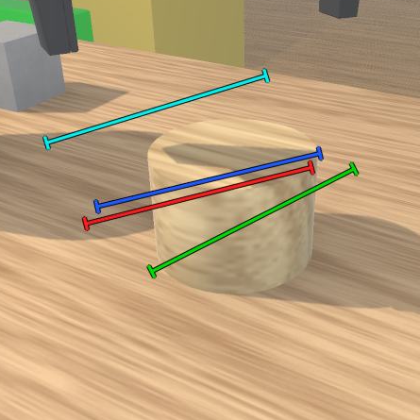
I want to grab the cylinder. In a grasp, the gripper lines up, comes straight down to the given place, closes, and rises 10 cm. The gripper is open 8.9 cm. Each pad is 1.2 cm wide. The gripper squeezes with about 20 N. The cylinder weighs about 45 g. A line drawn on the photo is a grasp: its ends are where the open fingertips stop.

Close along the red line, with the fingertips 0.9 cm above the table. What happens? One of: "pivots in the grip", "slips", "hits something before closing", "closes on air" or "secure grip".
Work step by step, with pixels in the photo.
Open fingertips: (85, 223) and (311, 167)
Way in: clear.
The fingers overlap it by 2.7 cm from their tips.
They meet a corner or a slope.
That's too steep for friction to hold.
Answer: slips
